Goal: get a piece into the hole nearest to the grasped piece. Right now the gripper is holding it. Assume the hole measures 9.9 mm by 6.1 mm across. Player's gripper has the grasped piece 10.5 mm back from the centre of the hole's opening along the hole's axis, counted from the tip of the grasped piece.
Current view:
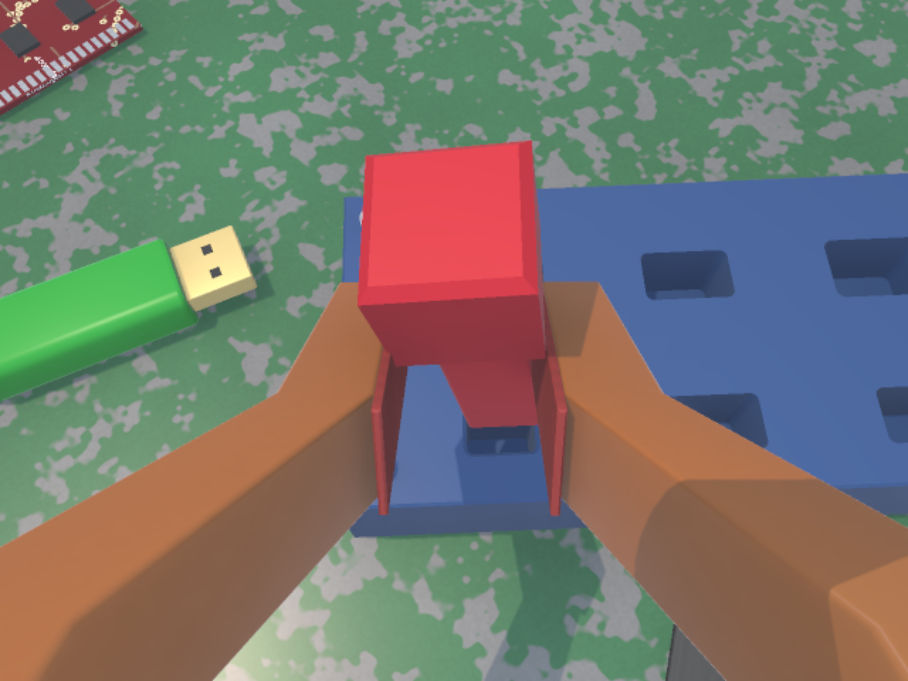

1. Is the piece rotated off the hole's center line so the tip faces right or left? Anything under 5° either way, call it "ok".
Right

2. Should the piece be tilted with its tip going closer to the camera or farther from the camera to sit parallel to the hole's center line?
Closer
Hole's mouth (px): (500, 431)
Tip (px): (503, 405)
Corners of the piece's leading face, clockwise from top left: (467, 386), (539, 382), (541, 425), (468, 427)
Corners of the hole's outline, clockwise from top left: (465, 413), (533, 410), (536, 450), (467, 453)
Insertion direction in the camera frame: [0.02, 0.43, 0.90]
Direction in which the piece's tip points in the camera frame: [0.15, 0.38, 0.91]
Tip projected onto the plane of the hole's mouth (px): (500, 430)
